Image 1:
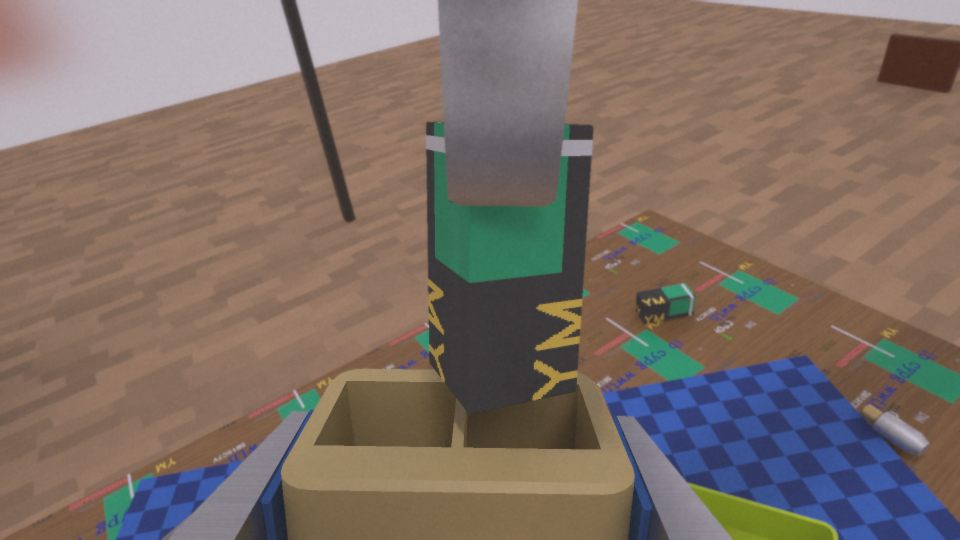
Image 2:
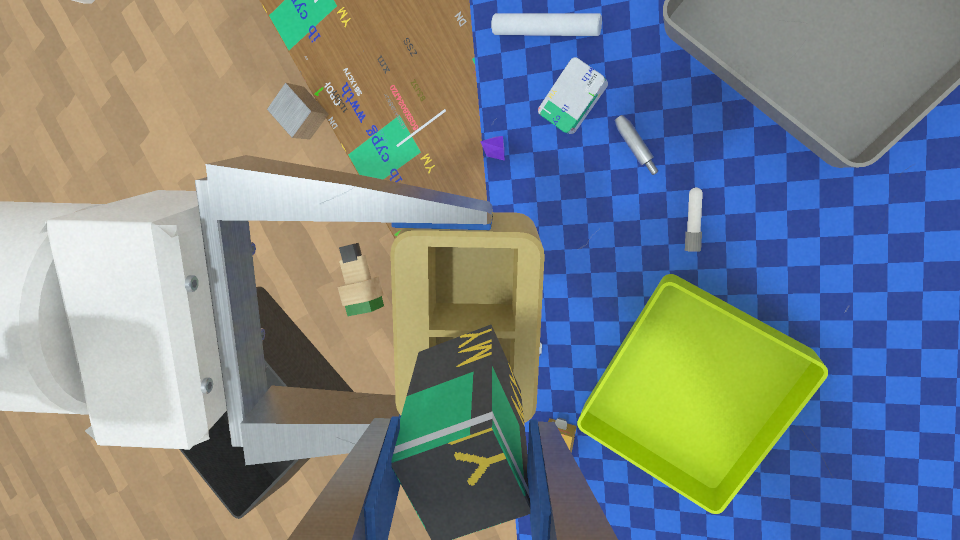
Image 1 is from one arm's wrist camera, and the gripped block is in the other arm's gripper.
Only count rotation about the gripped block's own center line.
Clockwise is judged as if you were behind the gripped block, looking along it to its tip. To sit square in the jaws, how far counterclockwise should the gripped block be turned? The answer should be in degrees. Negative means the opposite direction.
-23.6

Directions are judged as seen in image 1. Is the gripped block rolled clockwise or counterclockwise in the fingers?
counterclockwise

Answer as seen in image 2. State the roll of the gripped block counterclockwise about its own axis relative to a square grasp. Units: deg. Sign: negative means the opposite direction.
+23.6

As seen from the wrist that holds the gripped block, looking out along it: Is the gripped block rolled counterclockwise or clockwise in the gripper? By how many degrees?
counterclockwise, 23.6 deg
